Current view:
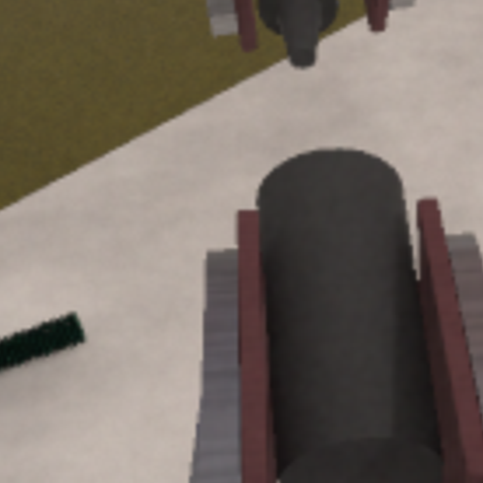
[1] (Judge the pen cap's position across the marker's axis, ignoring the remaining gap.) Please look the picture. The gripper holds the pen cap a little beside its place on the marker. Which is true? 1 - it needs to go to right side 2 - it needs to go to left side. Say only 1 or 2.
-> 2

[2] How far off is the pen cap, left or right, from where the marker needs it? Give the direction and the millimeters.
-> 1.6 mm right

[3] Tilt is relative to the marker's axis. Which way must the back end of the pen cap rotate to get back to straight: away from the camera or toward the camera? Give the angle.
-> Toward the camera, 2°

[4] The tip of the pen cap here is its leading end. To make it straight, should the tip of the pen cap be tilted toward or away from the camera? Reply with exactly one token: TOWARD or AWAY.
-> AWAY

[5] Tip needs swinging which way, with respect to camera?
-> Away from the camera.

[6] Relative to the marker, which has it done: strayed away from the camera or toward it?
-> away

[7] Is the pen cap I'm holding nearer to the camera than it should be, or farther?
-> It's farther than it should be.

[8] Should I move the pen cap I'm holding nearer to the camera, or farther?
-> I should move it nearer.
